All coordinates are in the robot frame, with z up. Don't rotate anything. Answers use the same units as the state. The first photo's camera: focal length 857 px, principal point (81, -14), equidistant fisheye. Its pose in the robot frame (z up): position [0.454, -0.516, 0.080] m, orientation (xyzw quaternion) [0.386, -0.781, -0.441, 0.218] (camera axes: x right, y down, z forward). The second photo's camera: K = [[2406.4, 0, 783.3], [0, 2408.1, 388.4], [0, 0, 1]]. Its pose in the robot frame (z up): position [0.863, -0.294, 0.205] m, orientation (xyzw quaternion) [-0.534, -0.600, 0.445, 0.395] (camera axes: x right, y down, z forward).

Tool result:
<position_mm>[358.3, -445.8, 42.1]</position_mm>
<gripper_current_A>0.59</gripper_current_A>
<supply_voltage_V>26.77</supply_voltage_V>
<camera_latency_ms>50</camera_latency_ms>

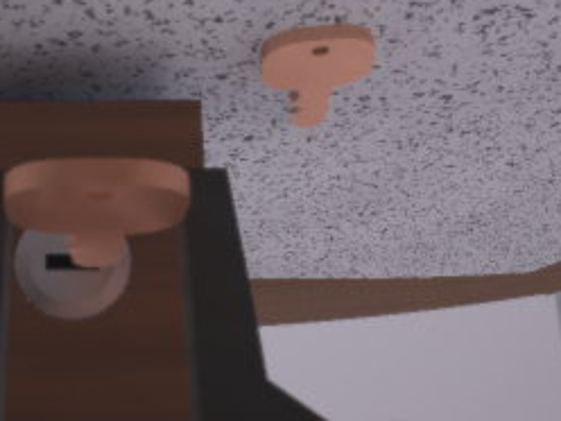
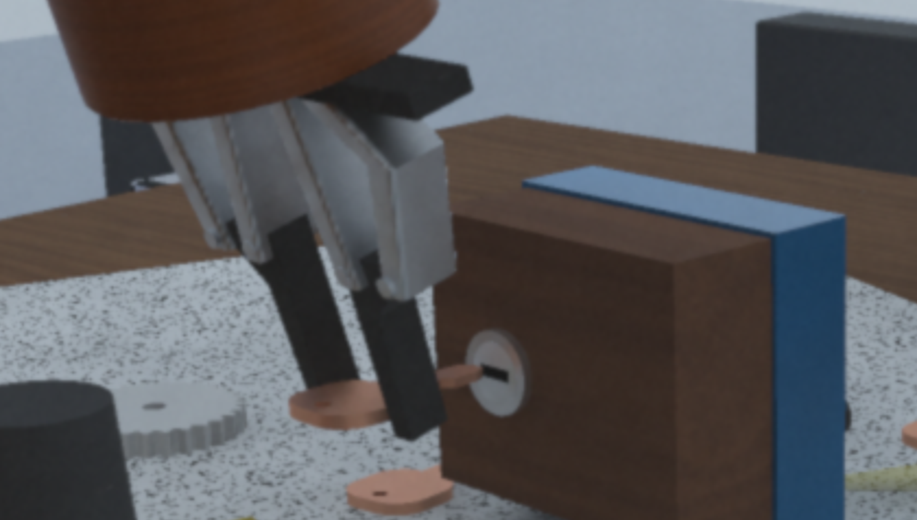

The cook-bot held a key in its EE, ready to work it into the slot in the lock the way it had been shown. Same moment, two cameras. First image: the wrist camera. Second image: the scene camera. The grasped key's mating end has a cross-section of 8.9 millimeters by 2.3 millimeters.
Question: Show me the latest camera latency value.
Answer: 50 ms
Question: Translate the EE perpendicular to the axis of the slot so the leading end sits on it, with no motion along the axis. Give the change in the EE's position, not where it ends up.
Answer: [2.1, 2.9, -0.2]
